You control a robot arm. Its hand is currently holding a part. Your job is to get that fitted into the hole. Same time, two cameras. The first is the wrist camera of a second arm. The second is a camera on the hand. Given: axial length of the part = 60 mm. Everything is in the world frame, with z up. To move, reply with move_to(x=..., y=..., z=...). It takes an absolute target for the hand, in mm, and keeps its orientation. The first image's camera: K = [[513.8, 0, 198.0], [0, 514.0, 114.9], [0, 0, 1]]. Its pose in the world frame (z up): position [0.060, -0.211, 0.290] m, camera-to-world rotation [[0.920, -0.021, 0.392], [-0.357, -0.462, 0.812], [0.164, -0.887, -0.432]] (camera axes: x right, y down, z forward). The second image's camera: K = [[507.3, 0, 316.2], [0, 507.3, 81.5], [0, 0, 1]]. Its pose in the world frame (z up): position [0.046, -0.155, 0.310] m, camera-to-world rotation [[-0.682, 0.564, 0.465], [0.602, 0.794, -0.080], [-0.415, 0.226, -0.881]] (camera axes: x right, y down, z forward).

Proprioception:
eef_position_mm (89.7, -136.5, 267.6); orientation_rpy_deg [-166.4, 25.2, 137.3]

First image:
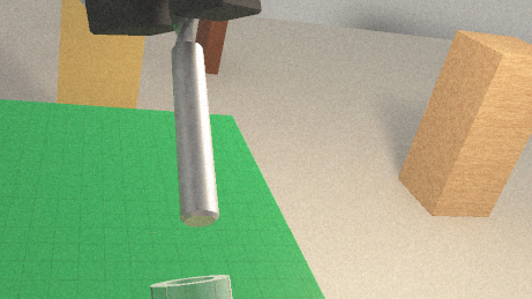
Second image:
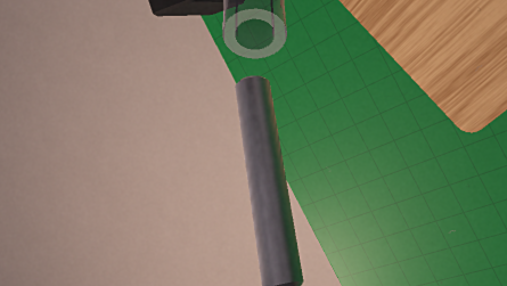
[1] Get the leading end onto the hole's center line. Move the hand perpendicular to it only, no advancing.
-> move_to(x=87.0, y=-137.6, z=268.6)
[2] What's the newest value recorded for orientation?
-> [-166.4, 25.2, 137.3]
